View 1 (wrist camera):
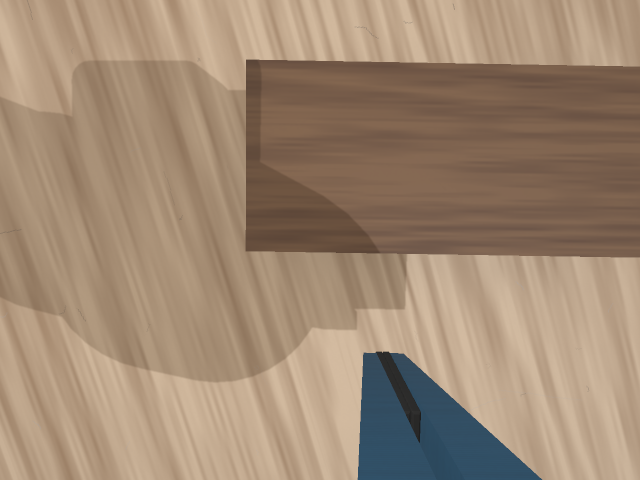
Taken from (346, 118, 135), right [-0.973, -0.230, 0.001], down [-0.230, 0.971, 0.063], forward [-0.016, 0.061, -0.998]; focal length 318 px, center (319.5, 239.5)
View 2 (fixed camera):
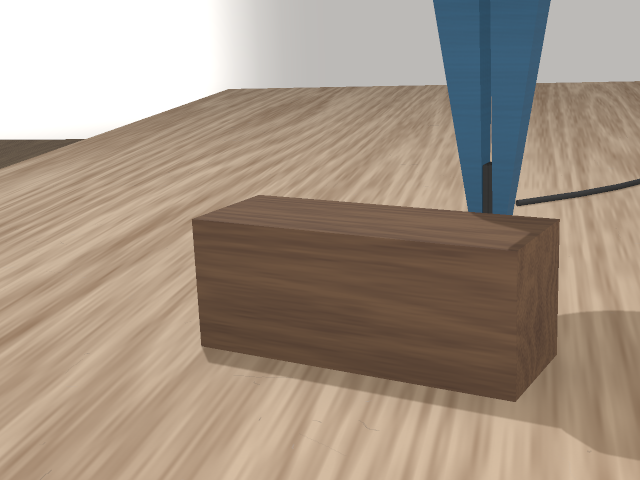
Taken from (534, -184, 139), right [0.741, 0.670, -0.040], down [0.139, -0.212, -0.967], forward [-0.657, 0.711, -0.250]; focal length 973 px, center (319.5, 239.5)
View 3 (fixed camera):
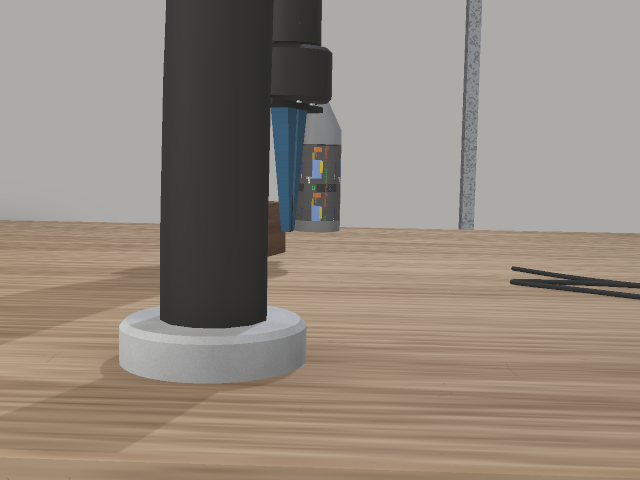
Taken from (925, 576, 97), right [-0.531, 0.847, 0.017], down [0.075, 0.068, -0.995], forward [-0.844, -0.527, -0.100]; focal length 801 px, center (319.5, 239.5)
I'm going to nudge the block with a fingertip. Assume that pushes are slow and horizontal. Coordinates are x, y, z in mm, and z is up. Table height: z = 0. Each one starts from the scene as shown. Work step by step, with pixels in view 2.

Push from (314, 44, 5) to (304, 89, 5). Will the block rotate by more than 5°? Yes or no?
Center of mass: (371, 285)
Path: (307, 384) to (368, 342)
The line of the push goes through the center of mass.
That leaves almost no lever to turn it.
Answer: No

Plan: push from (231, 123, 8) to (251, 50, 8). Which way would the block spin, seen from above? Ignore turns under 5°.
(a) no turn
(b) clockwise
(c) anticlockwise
Center of mass: (371, 285)
Path: (291, 281) to (201, 333)
Looking along the push, its line passes 62 mm right of the center of mass.
Pushing on the right turns it counterclockwise.
Answer: c

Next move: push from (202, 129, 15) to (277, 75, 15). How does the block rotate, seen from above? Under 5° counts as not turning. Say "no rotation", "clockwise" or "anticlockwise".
Center of mass: (371, 285)
Path: (257, 254) to (291, 313)
Looking along the push, its line passes 30 mm right of the center of mass.
Pushing on the right turns it counterclockwise.
Answer: anticlockwise
